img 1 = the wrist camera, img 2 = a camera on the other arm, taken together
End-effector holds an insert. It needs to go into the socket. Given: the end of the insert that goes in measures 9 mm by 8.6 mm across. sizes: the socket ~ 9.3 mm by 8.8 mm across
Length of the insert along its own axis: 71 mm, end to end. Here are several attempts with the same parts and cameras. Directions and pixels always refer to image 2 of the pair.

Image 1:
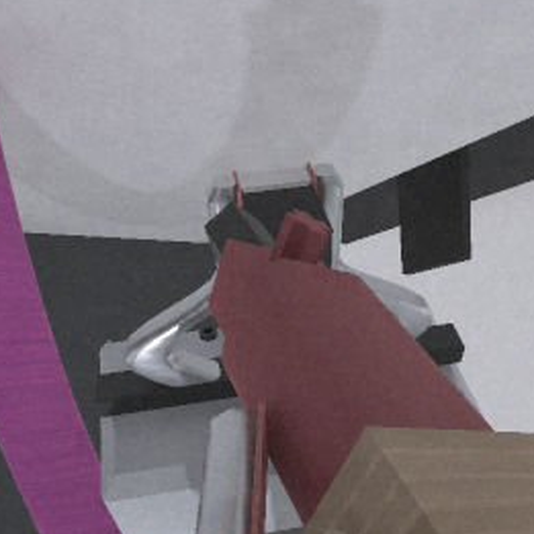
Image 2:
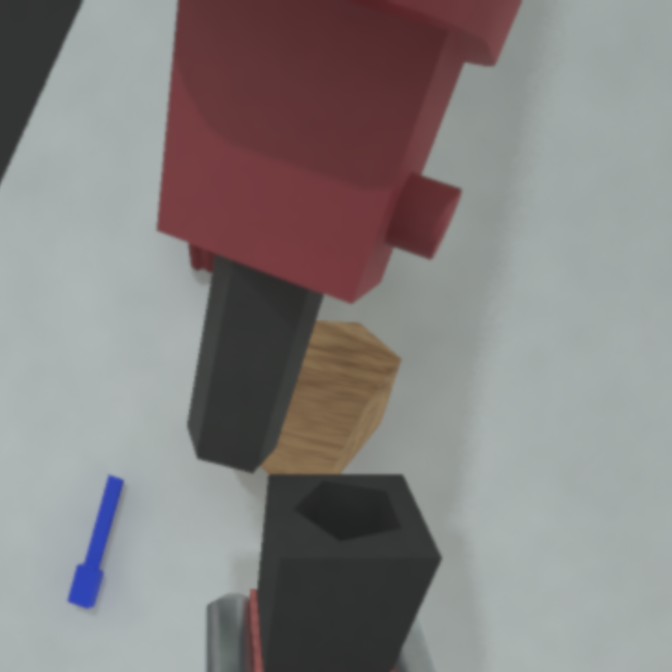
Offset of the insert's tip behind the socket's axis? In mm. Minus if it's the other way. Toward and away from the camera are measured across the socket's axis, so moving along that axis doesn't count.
+6.9
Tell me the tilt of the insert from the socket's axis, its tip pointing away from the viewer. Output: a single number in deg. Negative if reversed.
-2
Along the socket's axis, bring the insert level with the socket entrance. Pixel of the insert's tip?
(228, 458)

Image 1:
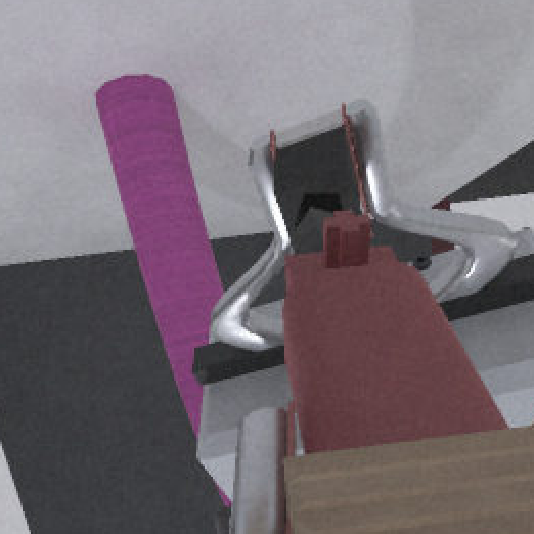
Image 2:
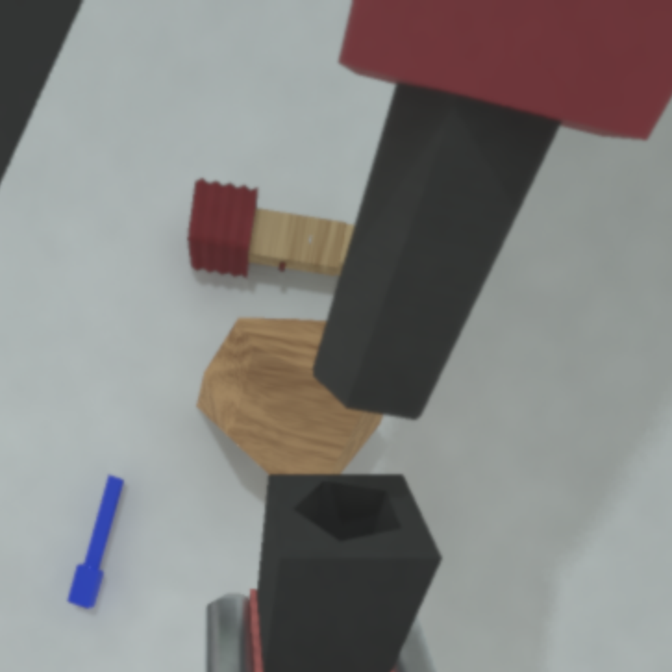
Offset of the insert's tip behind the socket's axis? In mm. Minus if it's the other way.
+1.8
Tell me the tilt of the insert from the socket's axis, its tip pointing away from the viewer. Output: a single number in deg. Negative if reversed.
-3
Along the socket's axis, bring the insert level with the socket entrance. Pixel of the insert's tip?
(345, 497)

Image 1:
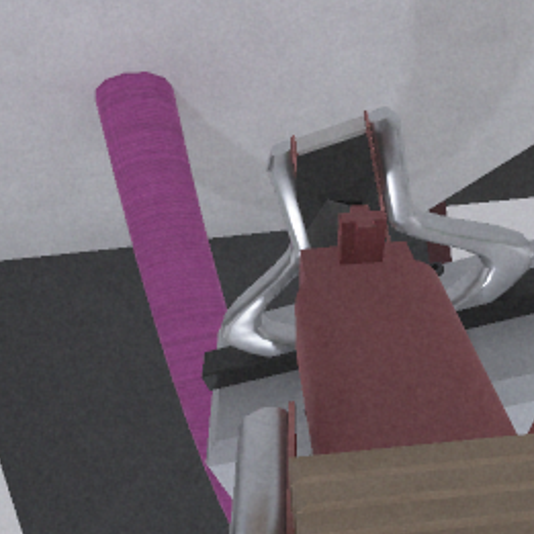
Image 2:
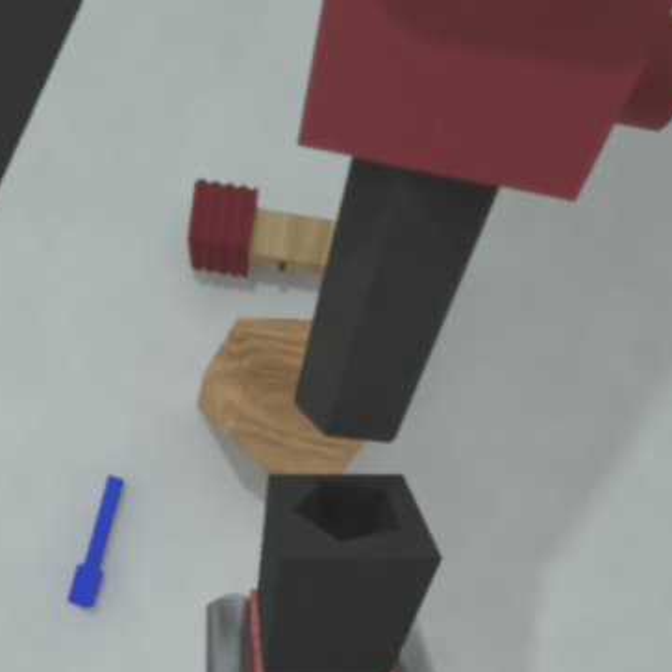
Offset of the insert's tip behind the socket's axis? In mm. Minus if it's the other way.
+3.0
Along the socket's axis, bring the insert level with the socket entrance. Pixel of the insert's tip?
(333, 488)

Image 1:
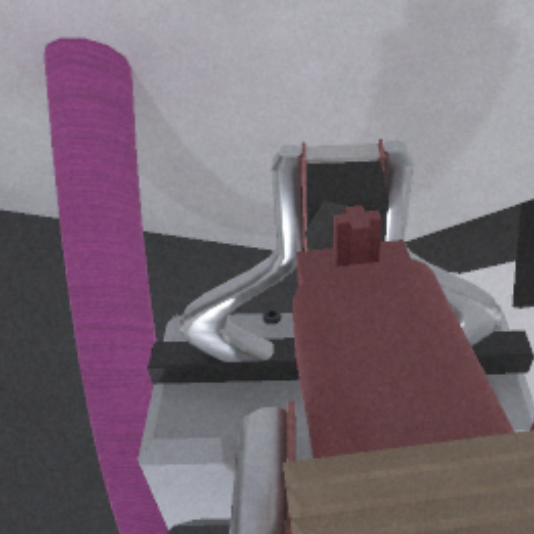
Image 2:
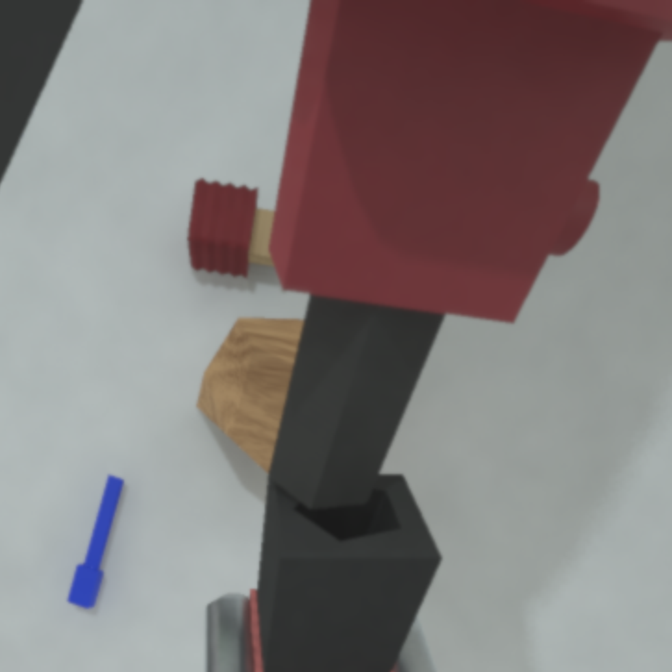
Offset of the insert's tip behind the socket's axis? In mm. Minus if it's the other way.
+2.4
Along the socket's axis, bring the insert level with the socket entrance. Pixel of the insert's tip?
(317, 489)

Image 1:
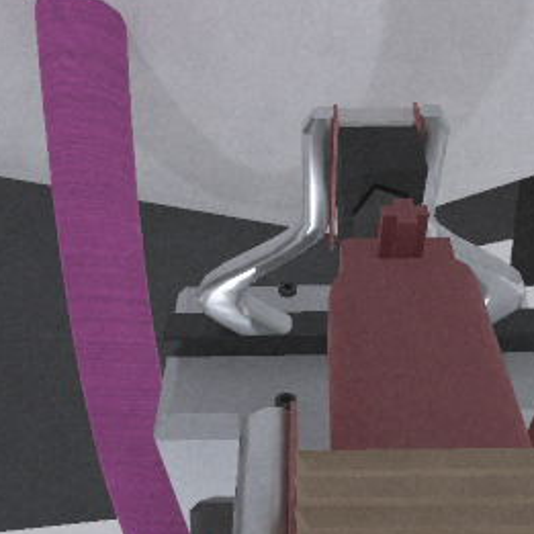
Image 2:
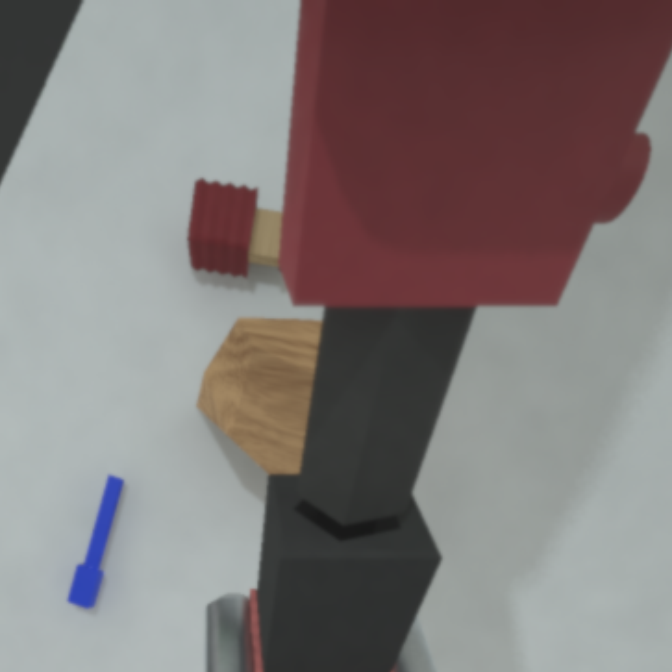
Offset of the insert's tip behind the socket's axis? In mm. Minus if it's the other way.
0.0
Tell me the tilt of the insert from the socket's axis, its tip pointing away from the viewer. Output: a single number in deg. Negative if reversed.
0
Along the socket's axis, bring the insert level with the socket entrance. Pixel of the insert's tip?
(348, 509)
